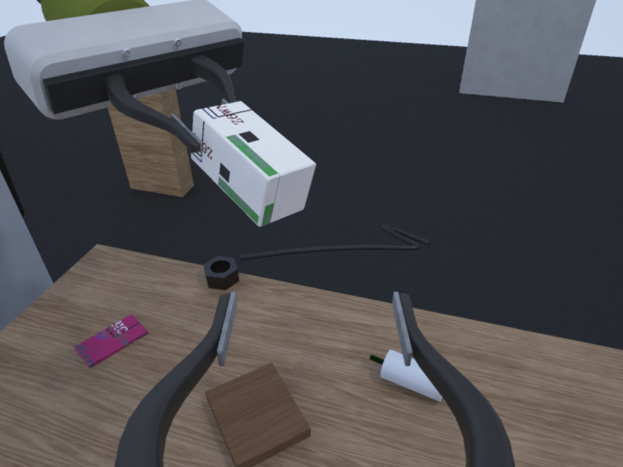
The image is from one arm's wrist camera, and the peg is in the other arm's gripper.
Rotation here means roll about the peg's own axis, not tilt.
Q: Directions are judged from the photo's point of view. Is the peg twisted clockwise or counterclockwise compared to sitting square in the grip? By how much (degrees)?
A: 5° clockwise
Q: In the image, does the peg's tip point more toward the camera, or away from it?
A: toward
